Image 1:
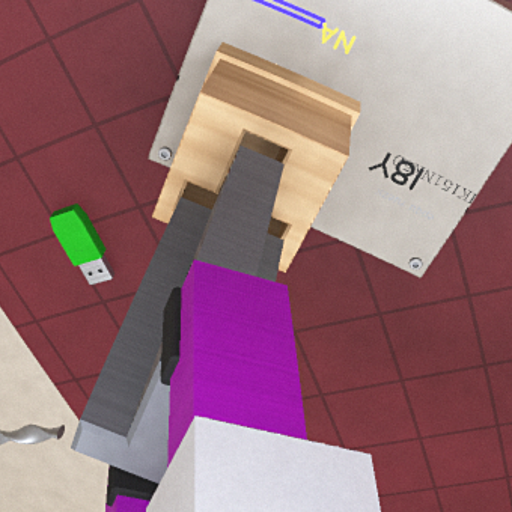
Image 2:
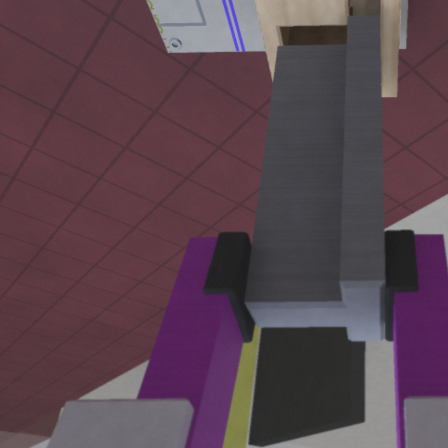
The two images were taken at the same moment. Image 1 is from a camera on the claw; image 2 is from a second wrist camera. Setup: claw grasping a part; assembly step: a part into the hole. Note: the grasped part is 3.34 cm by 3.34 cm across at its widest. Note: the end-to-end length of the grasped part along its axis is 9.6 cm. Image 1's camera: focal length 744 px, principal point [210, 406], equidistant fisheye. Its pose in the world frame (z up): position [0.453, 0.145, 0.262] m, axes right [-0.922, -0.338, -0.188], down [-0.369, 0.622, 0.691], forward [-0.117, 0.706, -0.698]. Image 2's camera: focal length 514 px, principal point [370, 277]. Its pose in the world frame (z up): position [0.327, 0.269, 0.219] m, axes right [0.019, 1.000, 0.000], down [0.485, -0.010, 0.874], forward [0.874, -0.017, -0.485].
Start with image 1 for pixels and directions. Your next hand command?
It's lined up and straight, so slide it straight in.
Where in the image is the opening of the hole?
[245, 187]
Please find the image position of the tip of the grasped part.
[241, 199]
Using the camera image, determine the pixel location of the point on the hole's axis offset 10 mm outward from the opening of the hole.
[240, 203]
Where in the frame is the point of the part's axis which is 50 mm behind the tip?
[209, 297]
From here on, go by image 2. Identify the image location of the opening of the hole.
[331, 45]
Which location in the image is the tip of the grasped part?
[330, 59]
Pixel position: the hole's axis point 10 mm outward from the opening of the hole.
[330, 65]
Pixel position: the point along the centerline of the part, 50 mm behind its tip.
[324, 175]
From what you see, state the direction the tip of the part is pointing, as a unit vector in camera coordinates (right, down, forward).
[0.00, -0.87, 0.49]
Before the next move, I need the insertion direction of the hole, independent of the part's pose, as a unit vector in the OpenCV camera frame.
[0.00, -0.87, 0.49]
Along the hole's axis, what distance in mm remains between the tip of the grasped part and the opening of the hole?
7.5 mm
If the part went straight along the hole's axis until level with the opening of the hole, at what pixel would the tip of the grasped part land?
[331, 45]
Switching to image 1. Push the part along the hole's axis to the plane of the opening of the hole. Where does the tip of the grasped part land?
[245, 187]
